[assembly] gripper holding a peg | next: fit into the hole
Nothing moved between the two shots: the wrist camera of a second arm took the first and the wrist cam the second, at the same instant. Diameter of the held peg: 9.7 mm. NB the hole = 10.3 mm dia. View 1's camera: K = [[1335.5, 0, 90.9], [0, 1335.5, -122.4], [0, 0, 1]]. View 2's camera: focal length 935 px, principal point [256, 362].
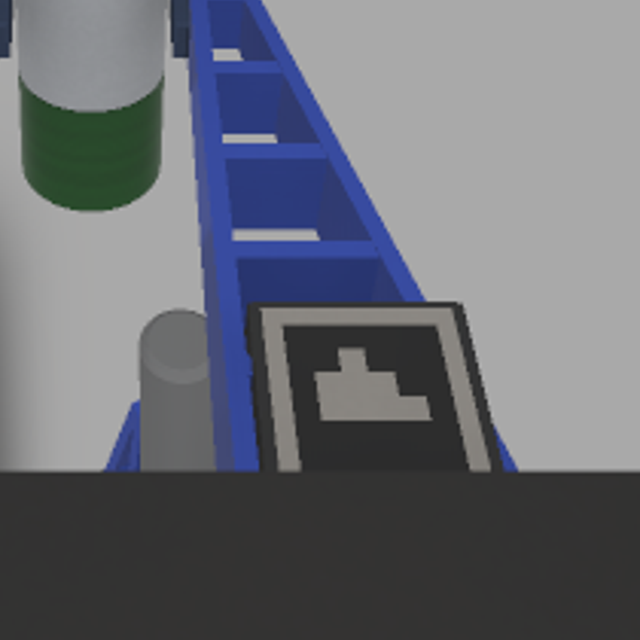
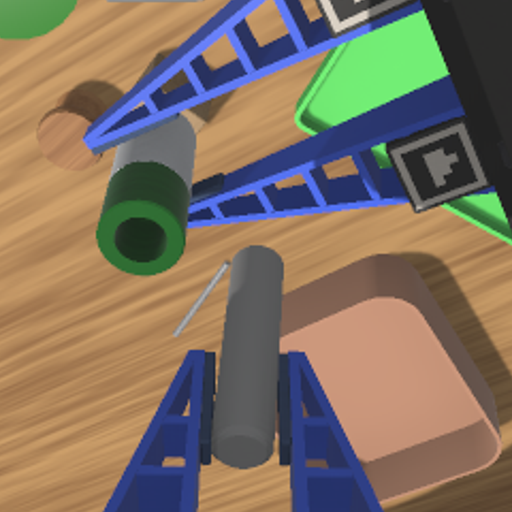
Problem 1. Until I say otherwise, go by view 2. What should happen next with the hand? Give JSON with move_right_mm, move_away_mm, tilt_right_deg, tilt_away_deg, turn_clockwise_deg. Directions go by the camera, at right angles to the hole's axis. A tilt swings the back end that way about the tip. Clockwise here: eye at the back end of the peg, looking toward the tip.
{"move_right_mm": -22.4, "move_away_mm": 2.7, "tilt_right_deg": 3, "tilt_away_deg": -4, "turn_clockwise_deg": 0}
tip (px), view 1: [181, 340]
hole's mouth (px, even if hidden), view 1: [91, 162]
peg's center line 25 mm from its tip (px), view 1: [179, 459]
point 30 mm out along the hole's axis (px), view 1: [91, 324]
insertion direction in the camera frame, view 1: [0.00, -0.85, -0.53]
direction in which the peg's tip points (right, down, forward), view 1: [-0.03, -0.80, -0.60]
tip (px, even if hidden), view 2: [257, 263]
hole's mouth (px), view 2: [140, 240]
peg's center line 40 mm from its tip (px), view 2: [244, 419]
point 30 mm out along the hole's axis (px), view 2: [123, 336]
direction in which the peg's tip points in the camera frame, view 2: [0.05, -0.68, 0.73]
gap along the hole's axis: 8.1 mm
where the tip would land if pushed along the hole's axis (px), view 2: [257, 239]
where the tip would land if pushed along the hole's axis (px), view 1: [184, 292]

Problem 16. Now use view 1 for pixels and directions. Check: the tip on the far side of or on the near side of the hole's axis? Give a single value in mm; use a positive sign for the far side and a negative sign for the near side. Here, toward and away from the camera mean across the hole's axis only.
-19.6
